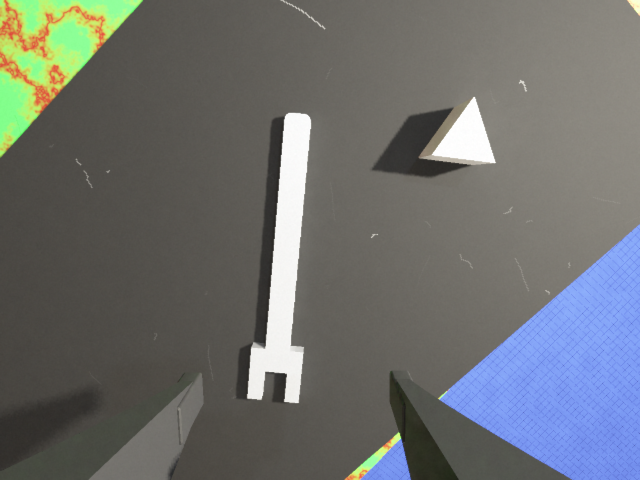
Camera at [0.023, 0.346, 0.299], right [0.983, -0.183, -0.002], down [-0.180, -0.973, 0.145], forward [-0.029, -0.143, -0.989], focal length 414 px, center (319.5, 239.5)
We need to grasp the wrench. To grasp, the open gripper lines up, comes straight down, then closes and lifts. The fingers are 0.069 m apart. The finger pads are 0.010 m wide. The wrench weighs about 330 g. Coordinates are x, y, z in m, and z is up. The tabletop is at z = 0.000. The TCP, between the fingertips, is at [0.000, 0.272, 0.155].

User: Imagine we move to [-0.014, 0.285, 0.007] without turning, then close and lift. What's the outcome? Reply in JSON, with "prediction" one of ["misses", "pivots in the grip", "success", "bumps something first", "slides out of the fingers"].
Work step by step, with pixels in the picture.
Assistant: Open fingertips: [238, 273] and [334, 272]
Their height above the table: 0.007 m
Way in: clear.
The fingers overlap it by 0.003 m from their tips.
Width at the pads: 0.017 m
Once gripped, the pads press on it about 5° from head-on.
Weight: about 330 g
Center of mass: [284, 276], 0.003 m horizontally from the middle of where it's gripped
The pads can hold that.
Answer: {"prediction": "success"}

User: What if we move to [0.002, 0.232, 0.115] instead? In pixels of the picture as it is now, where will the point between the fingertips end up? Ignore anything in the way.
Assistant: [321, 422]

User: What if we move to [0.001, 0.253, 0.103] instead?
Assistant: [311, 371]

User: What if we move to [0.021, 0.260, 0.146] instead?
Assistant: [356, 395]

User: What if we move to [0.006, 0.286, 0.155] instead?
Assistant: [305, 351]

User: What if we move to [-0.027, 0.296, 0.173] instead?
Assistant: [198, 363]

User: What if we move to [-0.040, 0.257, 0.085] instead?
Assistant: [236, 362]

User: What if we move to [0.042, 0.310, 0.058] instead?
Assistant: [364, 233]
